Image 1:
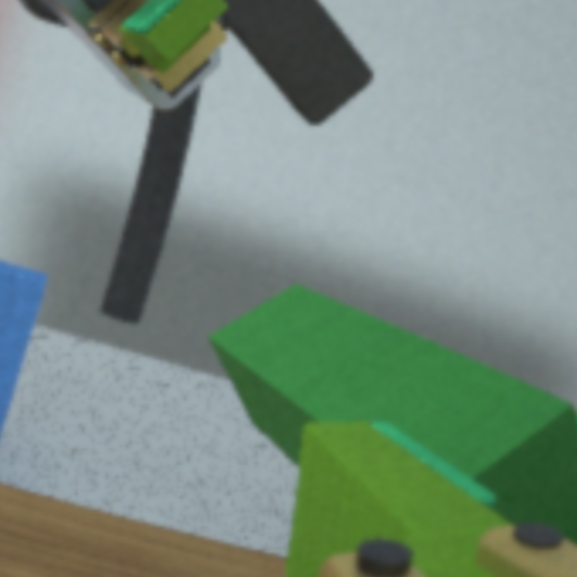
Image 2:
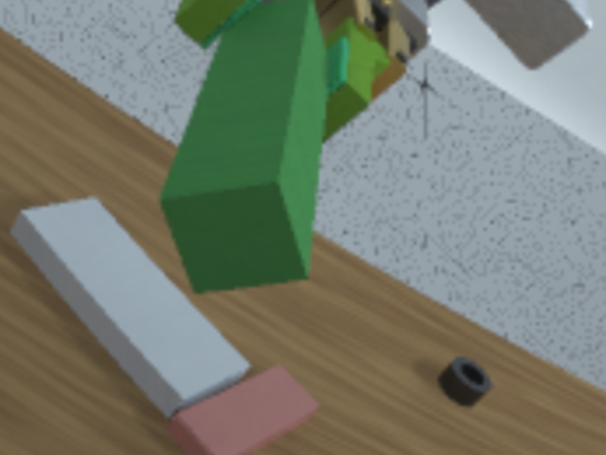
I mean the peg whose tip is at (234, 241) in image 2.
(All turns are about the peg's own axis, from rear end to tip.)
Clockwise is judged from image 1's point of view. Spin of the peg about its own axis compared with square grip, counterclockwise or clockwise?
counterclockwise

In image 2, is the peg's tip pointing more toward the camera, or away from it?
toward

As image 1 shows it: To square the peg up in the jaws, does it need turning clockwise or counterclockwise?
clockwise

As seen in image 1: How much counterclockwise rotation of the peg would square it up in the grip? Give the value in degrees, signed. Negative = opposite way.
-31.0
